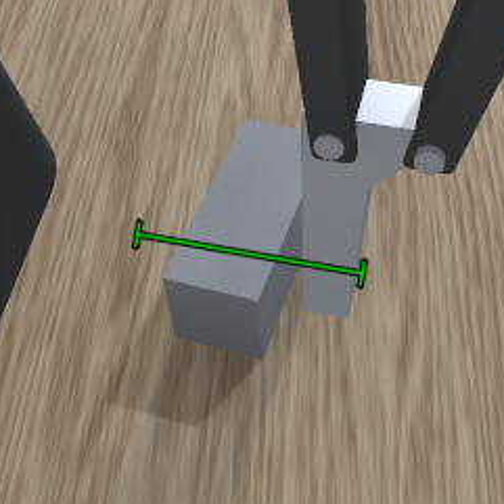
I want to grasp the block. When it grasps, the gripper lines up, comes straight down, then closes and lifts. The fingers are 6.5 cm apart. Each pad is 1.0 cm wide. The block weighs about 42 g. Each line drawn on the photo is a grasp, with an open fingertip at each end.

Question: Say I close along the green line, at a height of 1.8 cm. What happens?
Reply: It's held firmly, and lifts cleanly.
